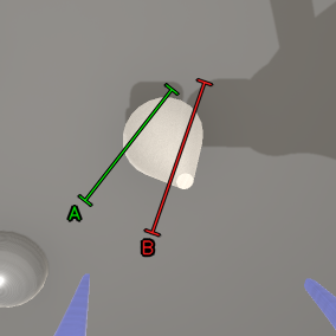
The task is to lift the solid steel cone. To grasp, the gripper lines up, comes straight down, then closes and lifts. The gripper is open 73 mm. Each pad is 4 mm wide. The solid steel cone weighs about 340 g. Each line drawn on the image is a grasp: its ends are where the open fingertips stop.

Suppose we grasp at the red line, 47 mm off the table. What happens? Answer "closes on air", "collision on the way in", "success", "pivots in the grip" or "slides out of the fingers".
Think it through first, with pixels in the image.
Open fingertips: (152, 232) and (204, 82)
Way in: clear.
The fingers overlap it by 22 mm from their tips.
Width at the pads: 18 mm
Once gripped, the pads press on it about 15° from head-on.
Weight: about 340 g
Center of mass: (167, 148), 0 mm horizontally from the middle of where it's gripped
The pads can hold that.
Answer: success
